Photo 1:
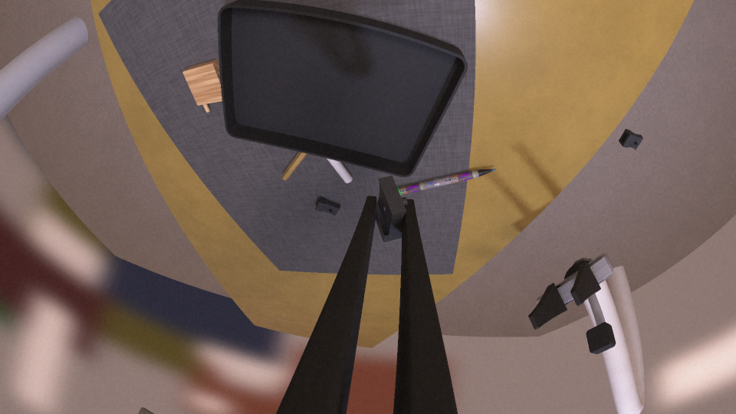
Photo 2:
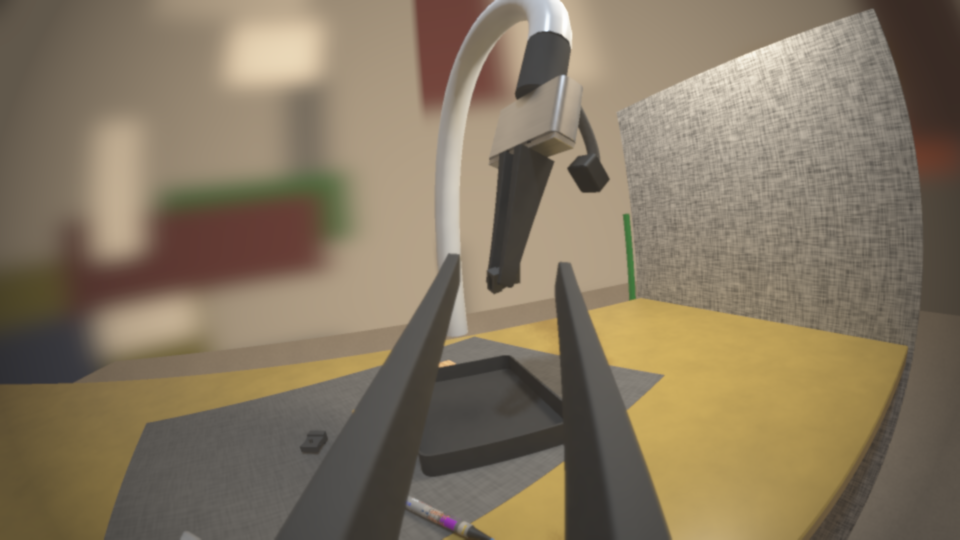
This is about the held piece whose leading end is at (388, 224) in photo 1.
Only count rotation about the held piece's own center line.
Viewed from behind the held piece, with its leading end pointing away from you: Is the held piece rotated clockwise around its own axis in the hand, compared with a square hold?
No
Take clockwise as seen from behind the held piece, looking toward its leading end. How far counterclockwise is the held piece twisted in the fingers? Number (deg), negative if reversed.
22
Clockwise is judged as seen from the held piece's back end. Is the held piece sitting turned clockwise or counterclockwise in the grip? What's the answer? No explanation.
Counterclockwise
